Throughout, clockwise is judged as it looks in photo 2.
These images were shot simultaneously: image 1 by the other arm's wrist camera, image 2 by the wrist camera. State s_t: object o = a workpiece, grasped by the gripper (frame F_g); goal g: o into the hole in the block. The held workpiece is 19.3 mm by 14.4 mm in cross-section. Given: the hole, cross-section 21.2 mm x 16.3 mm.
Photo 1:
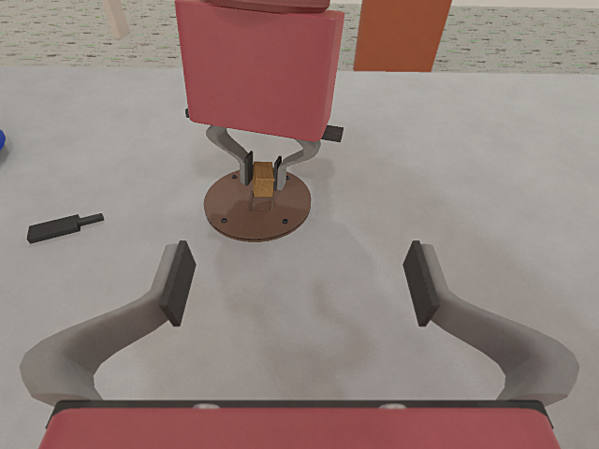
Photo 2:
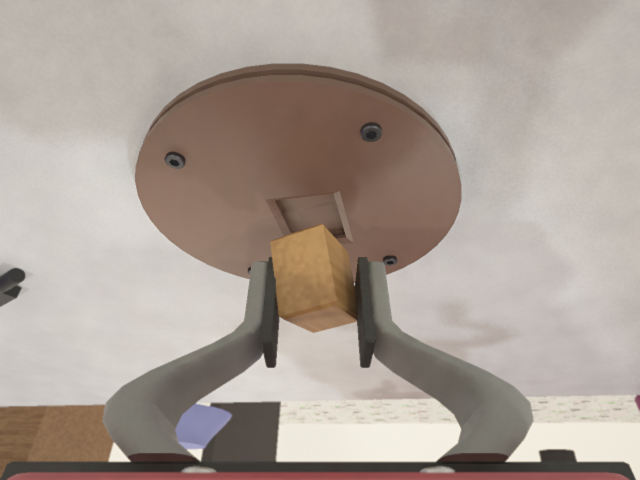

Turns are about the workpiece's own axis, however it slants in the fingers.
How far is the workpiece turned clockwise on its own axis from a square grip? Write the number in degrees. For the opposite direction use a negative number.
-22
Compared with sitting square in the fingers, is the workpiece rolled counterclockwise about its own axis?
yes
